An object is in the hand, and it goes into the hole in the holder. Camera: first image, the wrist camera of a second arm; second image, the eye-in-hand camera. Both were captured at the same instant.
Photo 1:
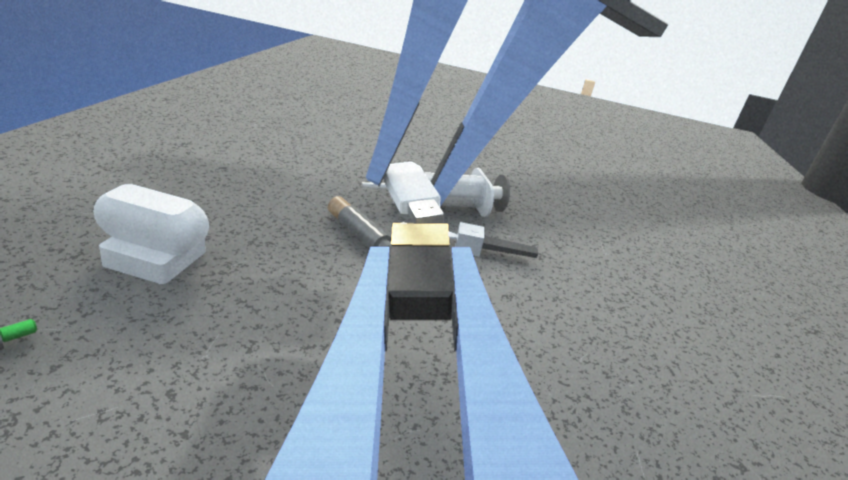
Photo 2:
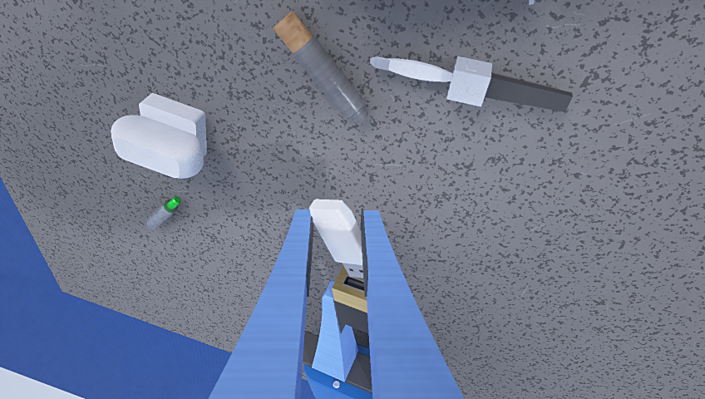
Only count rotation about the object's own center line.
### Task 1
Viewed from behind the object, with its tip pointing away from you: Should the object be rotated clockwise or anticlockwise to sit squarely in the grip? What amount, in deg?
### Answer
26° anticlockwise
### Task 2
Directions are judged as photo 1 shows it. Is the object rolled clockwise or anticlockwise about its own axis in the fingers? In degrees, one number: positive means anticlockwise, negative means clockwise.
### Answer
26
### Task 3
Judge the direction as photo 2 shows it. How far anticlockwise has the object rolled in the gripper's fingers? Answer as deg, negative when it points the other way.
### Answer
-26
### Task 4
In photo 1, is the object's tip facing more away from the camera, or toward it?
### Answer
Toward
